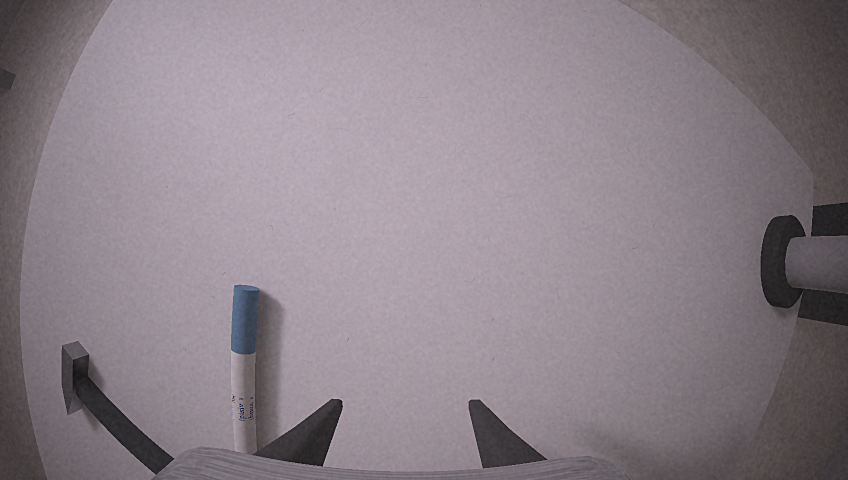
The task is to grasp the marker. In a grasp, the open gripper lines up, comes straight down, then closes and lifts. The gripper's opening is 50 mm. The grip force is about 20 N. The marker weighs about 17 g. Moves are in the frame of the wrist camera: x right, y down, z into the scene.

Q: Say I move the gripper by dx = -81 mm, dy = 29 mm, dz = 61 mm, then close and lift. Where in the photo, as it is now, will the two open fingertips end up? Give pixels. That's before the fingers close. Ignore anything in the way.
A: (248, 386) and (319, 395)

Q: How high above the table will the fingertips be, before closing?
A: 6 mm

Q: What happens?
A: A finger hits the marker on the way in.

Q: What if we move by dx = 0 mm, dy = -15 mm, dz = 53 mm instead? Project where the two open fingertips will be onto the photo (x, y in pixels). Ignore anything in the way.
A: (363, 334) and (456, 333)

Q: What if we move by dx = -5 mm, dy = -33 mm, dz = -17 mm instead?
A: (310, 337) and (463, 339)

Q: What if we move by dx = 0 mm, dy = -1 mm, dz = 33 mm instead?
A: (357, 372) and (460, 372)

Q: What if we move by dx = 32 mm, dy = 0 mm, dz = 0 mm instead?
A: (423, 407) and (545, 398)

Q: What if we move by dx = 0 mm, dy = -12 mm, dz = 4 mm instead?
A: (342, 372) and (468, 372)
